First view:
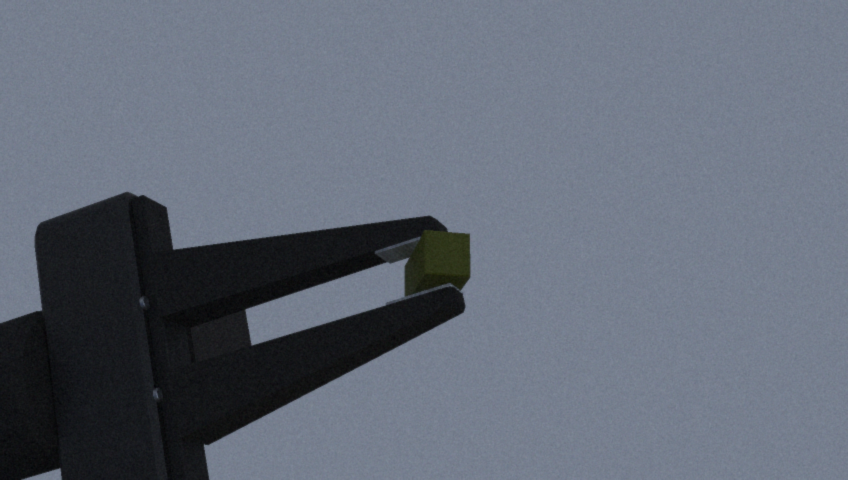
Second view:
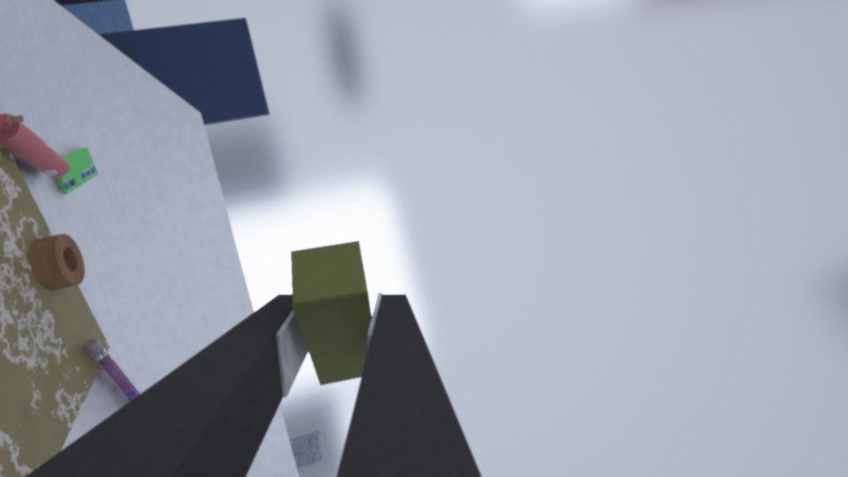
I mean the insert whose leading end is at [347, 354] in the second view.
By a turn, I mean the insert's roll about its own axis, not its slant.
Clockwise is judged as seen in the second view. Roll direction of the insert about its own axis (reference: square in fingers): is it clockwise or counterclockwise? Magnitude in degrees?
Counterclockwise, 12°
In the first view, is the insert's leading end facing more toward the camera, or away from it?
Toward
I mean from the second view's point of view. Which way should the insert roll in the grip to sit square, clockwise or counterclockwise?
Clockwise
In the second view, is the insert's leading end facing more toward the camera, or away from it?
Away
